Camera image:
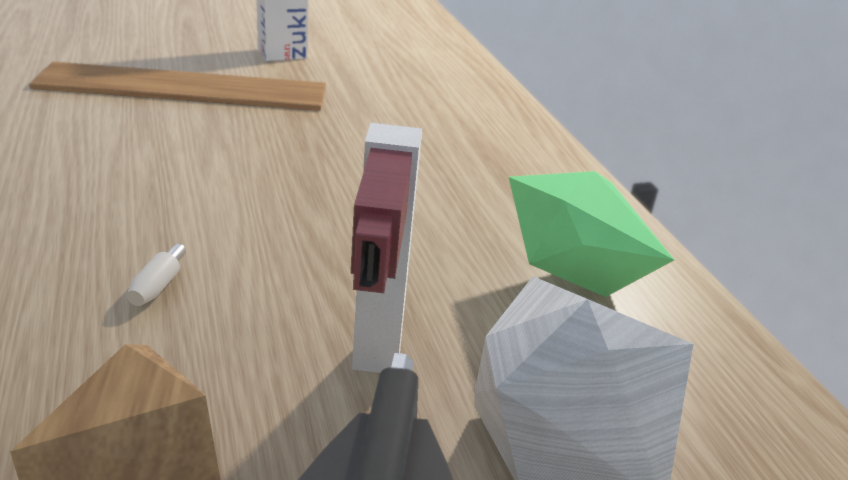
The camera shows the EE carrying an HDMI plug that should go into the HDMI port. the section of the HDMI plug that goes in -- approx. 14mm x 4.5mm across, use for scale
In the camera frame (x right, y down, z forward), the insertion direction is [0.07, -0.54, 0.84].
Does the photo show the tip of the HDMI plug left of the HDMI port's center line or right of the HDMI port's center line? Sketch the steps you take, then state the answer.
Tip at (403,377), HDMI port at (370,264)
Gap along the axis ≈ 24.7 mm
Pushed straight in, it lands at (412,311)
Its miss has a component of 50.3 px right
Scale that way ≈ 3.92 px/mm
Offset = 50.3 / 3.92 = 12.8 mm
=> right
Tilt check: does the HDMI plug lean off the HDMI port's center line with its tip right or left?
right
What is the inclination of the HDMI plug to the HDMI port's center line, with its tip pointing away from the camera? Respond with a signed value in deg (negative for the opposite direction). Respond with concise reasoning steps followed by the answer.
If it were straight, the HDMI plug would be seen about 43° from end-on
It's seen about 39° from end-on
Its back end leans 43 - 39 = 4° closer to the camera, so its tip points farther from the camera
=> +4
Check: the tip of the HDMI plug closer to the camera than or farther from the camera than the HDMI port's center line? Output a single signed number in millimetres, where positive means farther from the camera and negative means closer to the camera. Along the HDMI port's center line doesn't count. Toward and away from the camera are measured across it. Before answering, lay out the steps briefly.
Tip at (403,377), HDMI port at (370,264)
Gap along the axis ≈ 24.7 mm
Pushed straight in, it lands at (412,311)
Its miss has a component of 38.9 px farther from the camera
Scale that way ≈ 3.13 px/mm
Offset = 38.9 / 3.13 = 12.4 mm
=> +12.4
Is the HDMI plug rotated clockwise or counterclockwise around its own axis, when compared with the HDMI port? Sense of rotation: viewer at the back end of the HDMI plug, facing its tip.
counterclockwise
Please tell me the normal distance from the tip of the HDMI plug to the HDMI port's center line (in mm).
17.9 mm
